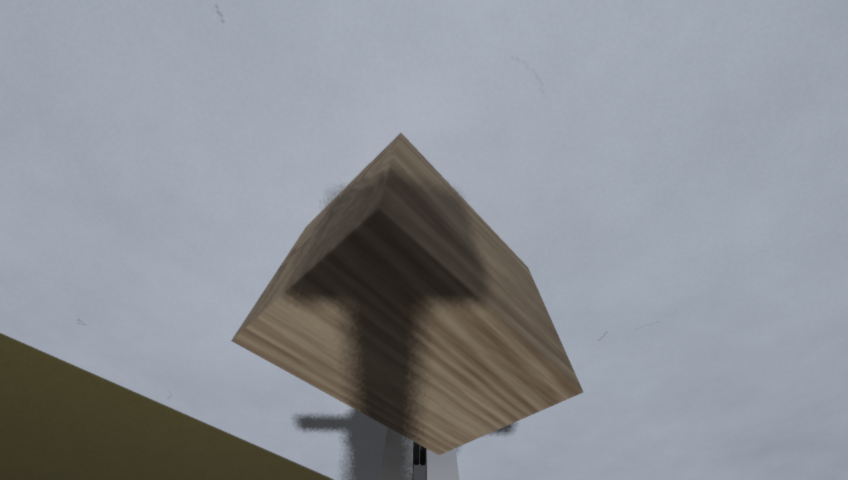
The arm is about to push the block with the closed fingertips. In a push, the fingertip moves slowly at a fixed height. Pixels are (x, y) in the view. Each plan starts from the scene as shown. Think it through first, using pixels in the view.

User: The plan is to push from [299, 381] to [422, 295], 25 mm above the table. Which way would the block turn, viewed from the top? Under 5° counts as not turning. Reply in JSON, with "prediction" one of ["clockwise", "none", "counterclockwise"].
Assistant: Center of mass: [419, 294]
The line of the push goes through the center of mass.
That leaves almost no lever to turn it.
Answer: {"prediction": "none"}

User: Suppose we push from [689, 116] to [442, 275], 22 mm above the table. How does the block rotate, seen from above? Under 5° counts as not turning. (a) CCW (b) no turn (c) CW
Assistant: Center of mass: [419, 294]
The line of the push goes through the center of mass.
That leaves almost no lever to turn it.
Answer: b

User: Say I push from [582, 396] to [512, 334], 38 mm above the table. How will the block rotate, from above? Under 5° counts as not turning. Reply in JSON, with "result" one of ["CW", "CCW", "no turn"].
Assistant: Center of mass: [419, 294]
Looking along the push, its line passes 17 mm right of the center of mass.
Pushing on the right turns it counterclockwise.
Answer: {"result": "CCW"}
